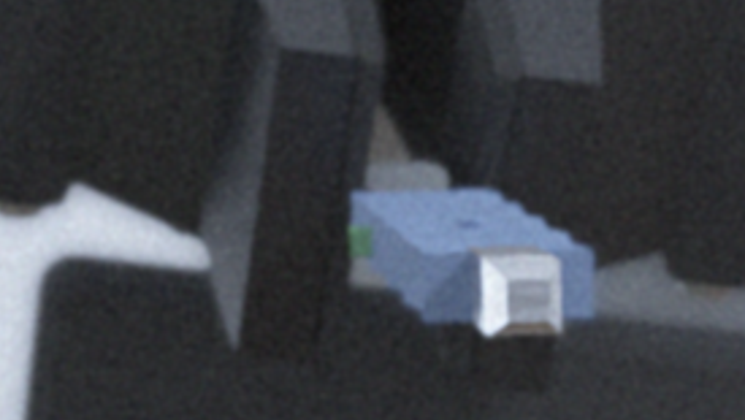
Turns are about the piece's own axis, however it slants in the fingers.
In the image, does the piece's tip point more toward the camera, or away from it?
toward
